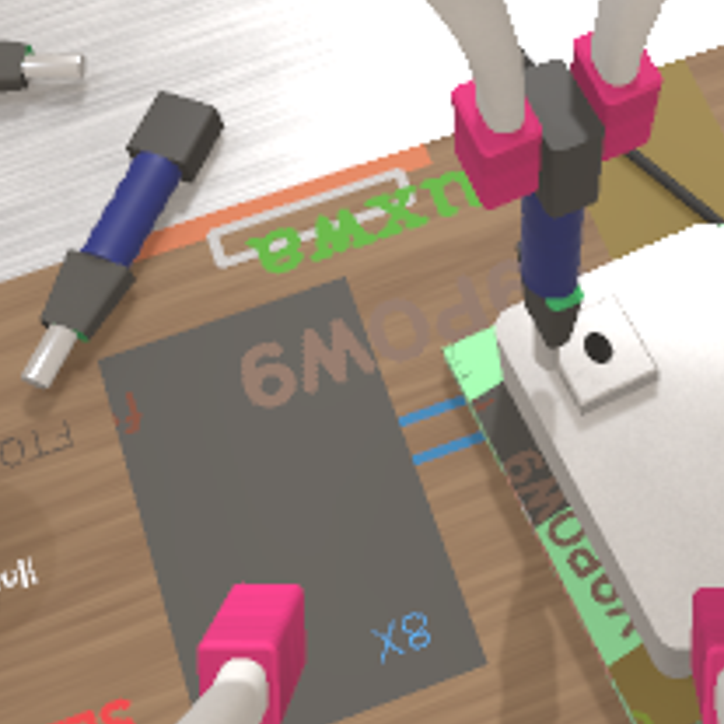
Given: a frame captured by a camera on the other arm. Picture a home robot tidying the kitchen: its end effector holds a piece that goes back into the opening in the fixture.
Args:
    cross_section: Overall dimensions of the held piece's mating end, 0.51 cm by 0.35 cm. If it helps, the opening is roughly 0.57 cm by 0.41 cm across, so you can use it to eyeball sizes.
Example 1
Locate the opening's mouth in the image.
[598, 347]
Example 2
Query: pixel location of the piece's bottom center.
[546, 357]
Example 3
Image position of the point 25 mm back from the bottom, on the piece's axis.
[550, 266]
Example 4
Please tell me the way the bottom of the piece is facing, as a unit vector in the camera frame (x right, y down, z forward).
[-0.04, 0.44, 0.90]
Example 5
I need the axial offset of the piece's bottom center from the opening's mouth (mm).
2
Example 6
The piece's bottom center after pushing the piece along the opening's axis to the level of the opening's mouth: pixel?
[546, 363]
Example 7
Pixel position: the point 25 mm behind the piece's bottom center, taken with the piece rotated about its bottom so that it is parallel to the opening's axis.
[536, 269]
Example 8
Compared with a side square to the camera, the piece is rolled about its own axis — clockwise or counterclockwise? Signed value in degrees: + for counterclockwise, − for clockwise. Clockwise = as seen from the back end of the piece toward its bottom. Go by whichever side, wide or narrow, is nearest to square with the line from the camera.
28
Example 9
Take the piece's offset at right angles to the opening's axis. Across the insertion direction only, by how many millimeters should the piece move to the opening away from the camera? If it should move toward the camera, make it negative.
+2 mm
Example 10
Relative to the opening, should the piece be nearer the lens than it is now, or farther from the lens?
Farther
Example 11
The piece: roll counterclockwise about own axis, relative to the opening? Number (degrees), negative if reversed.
0
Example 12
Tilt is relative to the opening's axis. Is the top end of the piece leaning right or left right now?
Right
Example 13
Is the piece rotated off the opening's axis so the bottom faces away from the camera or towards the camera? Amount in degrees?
1° towards
